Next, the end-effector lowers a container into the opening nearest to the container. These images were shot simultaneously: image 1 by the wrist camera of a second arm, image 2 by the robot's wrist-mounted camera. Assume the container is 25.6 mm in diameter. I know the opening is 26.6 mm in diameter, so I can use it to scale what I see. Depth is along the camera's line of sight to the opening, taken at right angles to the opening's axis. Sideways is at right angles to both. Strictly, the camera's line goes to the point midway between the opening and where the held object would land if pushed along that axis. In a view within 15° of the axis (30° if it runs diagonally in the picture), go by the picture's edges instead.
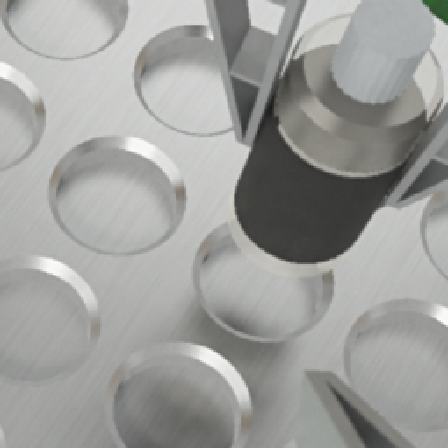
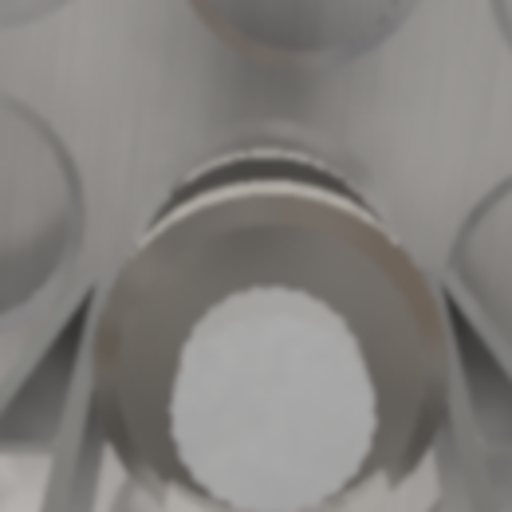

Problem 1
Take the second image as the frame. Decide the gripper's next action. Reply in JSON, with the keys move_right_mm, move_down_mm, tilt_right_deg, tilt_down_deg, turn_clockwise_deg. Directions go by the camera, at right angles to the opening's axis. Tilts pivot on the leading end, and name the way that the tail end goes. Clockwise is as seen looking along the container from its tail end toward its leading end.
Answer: {"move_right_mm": 0.0, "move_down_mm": 0.2, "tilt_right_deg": -1, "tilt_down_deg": 0, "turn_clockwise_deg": 0}
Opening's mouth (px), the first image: (263, 277)
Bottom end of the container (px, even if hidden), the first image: (289, 224)
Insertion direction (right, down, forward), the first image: [-0.02, 0.36, 0.93]
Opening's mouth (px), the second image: (265, 250)
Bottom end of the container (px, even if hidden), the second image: (265, 274)
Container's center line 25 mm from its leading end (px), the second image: (267, 314)
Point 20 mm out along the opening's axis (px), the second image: (265, 273)
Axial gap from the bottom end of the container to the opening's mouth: 22.8 mm
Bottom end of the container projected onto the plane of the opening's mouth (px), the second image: (265, 248)
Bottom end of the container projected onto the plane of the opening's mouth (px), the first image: (263, 276)
